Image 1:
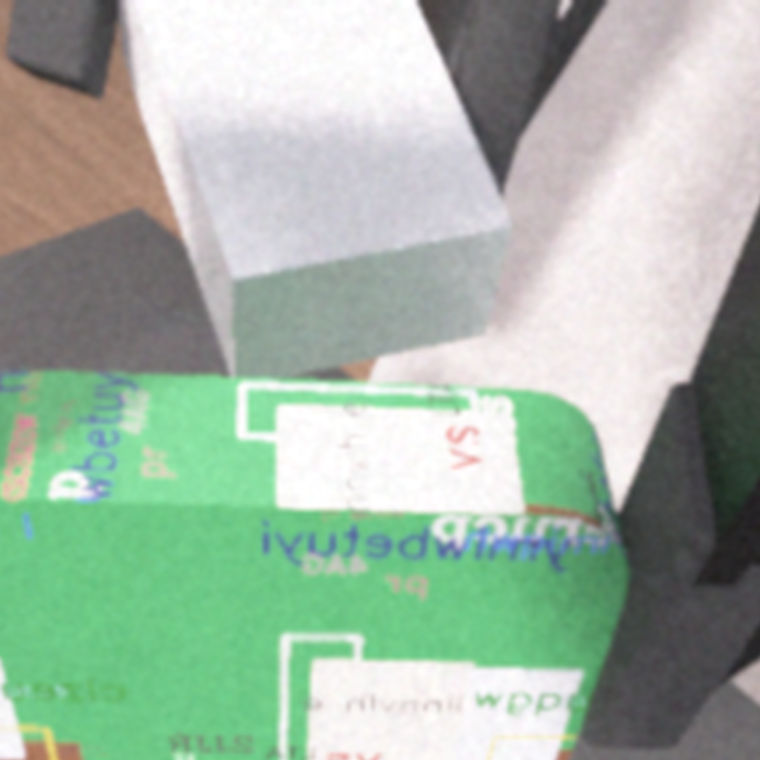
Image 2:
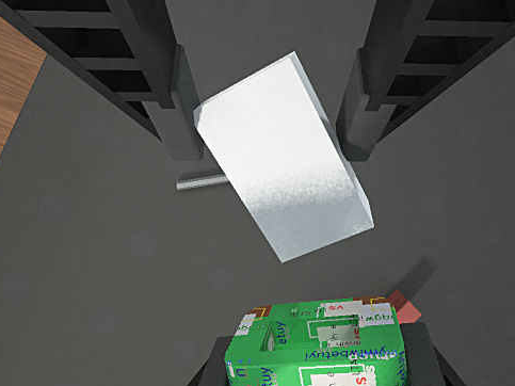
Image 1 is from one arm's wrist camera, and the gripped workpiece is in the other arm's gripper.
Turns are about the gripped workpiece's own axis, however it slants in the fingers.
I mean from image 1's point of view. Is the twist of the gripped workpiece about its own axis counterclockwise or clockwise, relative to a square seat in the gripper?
counterclockwise
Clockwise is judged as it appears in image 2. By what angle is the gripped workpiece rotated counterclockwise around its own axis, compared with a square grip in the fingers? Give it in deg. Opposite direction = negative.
-9
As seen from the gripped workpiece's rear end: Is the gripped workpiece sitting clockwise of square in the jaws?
yes
